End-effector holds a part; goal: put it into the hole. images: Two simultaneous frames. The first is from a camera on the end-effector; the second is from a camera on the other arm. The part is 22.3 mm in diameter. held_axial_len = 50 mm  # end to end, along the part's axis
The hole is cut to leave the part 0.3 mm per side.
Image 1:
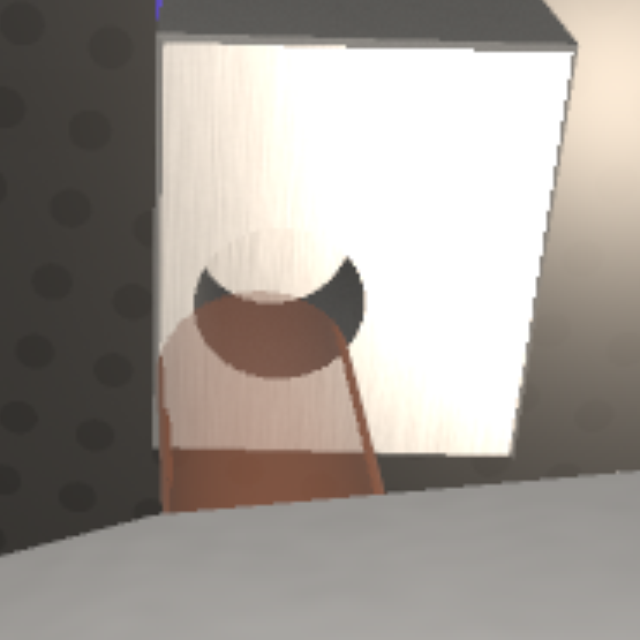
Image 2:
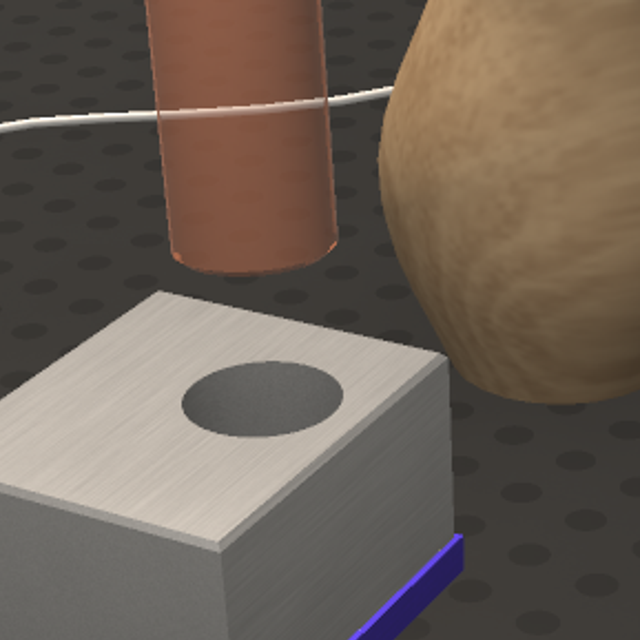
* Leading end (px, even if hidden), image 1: (253, 368)
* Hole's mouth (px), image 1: (279, 305)
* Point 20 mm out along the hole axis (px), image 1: (286, 382)
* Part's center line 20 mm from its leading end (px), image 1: (269, 480)
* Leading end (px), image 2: (255, 251)
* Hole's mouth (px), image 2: (262, 398)
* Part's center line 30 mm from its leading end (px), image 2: (235, 27)
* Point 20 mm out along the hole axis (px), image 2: (252, 269)
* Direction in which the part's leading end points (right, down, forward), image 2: [0.05, 0.89, 0.45]
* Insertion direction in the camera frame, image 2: [0.04, 0.84, 0.54]
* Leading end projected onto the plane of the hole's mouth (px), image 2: (268, 420)
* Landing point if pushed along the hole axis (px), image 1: (248, 270)
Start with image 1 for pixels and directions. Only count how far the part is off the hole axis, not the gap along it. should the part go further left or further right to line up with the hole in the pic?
further right
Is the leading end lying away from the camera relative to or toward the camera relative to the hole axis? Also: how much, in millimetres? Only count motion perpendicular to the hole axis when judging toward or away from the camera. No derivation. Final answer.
Toward, 6 mm
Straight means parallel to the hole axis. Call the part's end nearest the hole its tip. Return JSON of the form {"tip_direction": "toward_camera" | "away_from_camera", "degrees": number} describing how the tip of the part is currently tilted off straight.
{"tip_direction": "toward_camera", "degrees": 5}
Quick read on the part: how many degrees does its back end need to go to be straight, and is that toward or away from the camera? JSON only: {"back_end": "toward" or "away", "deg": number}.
{"back_end": "toward", "deg": 5}
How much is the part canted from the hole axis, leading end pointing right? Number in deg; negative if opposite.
-3
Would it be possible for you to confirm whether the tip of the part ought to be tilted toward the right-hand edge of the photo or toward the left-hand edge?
It ought to be tilted toward the right-hand edge.
